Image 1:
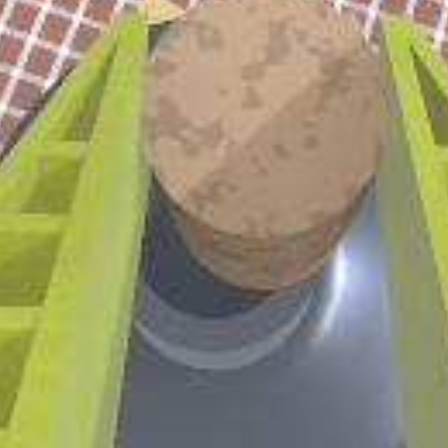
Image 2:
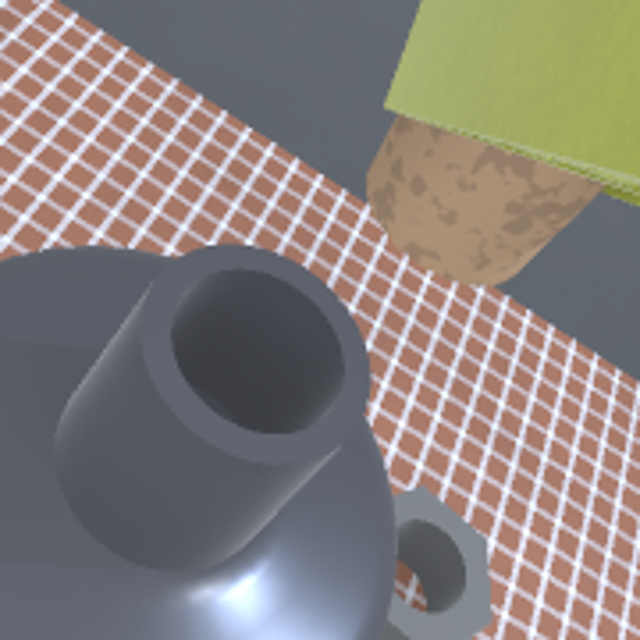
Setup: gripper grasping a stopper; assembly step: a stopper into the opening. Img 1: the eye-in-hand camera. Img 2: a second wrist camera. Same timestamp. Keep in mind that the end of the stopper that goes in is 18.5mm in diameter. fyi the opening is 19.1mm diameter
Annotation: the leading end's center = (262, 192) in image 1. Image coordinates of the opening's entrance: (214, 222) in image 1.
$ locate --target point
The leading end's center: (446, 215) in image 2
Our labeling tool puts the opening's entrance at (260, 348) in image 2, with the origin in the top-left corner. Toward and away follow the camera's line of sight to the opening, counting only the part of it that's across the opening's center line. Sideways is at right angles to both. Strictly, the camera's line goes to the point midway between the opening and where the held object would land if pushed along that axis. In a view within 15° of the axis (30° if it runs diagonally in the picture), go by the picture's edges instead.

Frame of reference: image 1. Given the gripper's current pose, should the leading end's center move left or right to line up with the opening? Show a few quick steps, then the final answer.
Leading end at (262, 192), opening at (214, 222)
Gap along the axis ≈ 28.8 mm
Pushed straight in, it lands at (258, 242)
Its miss has a component of 43.4 px right
Scale that way ≈ 9.03 px/mm
Offset = 43.4 / 9.03 = 4.8 mm
Answer: Left
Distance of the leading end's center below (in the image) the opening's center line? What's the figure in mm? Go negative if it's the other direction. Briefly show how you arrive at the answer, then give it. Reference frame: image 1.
Leading end at (262, 192), opening at (214, 222)
Gap along the axis ≈ 28.8 mm
Pushed straight in, it lands at (258, 242)
Its miss has a component of 19.6 px down in the image
Scale that way ≈ 9.78 px/mm
Offset = 19.6 / 9.78 = 2.0 mm
Answer: 2.0
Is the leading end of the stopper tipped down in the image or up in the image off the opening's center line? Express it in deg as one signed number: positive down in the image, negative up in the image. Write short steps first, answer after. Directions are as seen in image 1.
Leading end at (262, 192)
20 mm back along its center line: (263, 116)
If it were straight, that would be at (266, 144)
The difference has a component of 27.5 px up in the image
At about 13.16 px/mm, that's 27.5 / 13.16 = 2.1 mm
Its back end leans asin(2.1 / 20) = 6° that way, so its leading end points down in the image
Answer: 6
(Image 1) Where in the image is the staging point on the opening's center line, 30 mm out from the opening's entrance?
(209, 166)
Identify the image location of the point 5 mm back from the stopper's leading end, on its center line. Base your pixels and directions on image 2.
(474, 178)
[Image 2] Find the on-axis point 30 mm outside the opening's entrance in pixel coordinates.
(406, 173)
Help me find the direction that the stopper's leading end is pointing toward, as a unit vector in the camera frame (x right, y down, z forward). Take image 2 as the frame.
[-0.51, 0.71, 0.48]
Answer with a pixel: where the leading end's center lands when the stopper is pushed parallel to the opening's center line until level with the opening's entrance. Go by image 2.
(302, 377)
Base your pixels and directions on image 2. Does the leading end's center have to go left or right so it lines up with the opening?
Left
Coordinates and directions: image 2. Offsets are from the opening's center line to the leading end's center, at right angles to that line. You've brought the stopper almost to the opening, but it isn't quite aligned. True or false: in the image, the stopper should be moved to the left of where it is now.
True
